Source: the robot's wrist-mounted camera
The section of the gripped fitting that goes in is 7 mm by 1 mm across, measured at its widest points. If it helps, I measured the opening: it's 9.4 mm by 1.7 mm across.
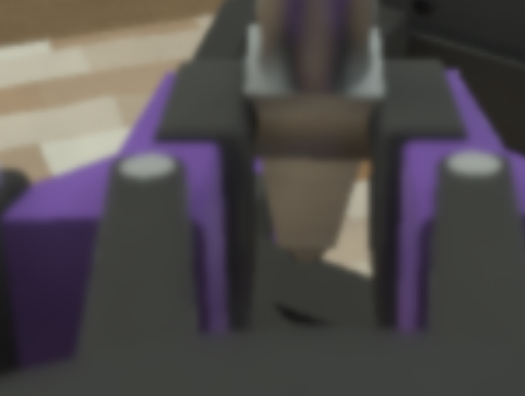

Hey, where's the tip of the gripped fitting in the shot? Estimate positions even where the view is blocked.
[306, 260]

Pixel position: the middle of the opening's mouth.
[301, 319]

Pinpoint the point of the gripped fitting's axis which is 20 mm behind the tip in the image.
[310, 152]

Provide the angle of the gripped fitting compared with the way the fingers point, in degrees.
70

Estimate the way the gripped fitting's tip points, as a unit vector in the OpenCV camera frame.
[-0.06, 0.72, 0.69]

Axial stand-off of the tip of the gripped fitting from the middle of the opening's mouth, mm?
11 mm

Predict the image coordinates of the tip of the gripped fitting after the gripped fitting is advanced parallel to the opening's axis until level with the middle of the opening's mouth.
[306, 306]

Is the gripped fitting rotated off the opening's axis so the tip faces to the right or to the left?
Left

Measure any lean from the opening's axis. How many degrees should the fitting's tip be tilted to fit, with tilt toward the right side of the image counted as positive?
2°

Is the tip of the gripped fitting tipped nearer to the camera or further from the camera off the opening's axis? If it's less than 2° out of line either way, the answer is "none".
Nearer

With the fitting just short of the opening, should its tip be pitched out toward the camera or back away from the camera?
Back away from the camera

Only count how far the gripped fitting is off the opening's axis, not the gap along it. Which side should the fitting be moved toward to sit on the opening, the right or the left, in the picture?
left

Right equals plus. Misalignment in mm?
1 mm

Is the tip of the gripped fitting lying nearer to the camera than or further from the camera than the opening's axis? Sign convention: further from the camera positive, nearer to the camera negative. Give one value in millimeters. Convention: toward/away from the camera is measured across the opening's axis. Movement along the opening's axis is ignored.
2

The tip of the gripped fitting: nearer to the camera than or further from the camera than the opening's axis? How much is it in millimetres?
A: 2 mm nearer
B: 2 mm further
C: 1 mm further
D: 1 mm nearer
B

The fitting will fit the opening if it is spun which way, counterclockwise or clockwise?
clockwise
